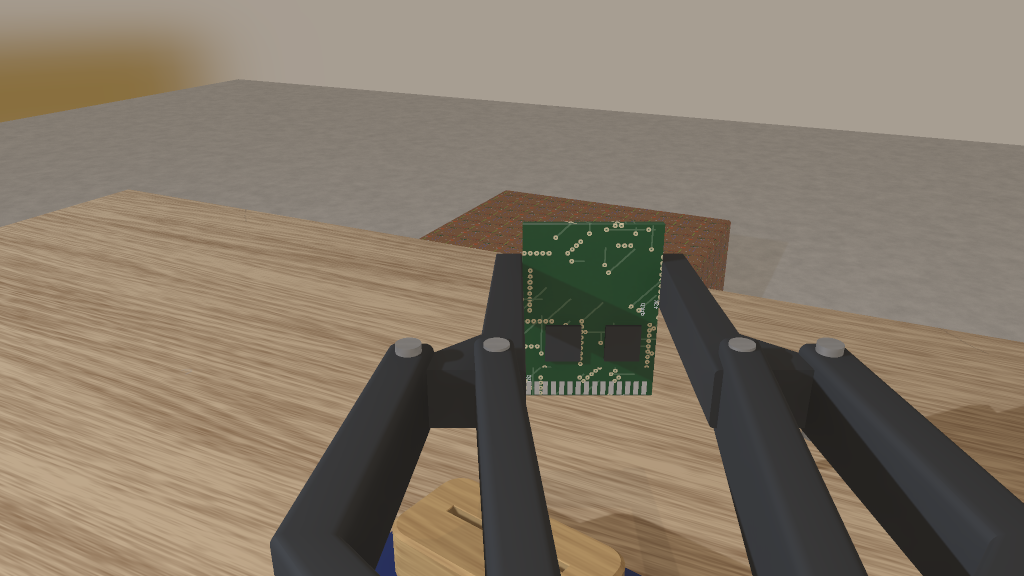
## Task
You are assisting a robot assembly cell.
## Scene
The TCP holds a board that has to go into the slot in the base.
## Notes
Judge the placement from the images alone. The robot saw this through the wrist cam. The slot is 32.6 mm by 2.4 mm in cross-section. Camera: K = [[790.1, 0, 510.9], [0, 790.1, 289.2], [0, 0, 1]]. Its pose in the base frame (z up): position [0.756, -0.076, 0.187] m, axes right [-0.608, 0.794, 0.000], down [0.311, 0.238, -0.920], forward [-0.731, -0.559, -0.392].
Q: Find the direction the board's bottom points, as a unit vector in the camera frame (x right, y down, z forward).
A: [0.00, 0.92, 0.39]
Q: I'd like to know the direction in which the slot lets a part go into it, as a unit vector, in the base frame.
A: [0.00, 0.00, -1.00]
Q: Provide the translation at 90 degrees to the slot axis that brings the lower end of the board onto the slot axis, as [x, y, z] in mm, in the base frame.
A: [33.4, 0.7, 0.0]
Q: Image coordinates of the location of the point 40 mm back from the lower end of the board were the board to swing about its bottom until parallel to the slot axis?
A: (592, 239)
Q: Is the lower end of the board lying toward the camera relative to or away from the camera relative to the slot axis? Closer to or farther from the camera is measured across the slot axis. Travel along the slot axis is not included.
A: away
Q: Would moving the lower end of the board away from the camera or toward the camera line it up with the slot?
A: toward
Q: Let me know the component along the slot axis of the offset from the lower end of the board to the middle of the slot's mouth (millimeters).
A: 21 mm
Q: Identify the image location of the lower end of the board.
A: (586, 394)
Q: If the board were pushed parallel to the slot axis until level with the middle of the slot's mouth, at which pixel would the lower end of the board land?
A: (583, 464)
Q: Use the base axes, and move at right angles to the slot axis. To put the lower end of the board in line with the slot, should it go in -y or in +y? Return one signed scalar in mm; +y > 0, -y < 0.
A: 1
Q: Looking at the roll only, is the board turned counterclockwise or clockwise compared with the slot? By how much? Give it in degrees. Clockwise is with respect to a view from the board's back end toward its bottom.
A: counterclockwise, 37 degrees
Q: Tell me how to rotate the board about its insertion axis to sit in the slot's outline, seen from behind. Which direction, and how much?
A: Clockwise, 37 degrees
